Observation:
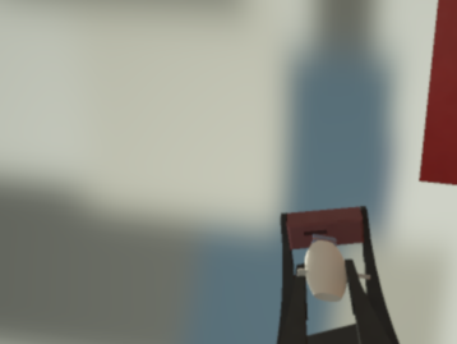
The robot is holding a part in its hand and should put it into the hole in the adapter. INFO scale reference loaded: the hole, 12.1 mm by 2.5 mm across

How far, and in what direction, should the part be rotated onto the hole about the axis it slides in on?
16 degrees counterclockwise
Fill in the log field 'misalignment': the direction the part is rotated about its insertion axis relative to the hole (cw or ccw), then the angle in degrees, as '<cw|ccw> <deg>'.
cw 16
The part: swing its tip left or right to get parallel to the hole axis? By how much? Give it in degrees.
left, 1 degree
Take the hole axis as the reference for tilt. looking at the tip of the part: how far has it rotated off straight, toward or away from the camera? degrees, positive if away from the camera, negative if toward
+9°
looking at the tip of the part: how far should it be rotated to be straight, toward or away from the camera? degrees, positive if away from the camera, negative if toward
-9°
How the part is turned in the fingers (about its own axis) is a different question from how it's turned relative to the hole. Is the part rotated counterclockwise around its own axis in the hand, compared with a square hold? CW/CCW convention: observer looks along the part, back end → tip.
no
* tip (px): [324, 238]
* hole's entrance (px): [315, 232]
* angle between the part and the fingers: 12 degrees
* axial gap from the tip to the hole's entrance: 7 mm
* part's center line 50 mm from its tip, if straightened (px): [329, 293]
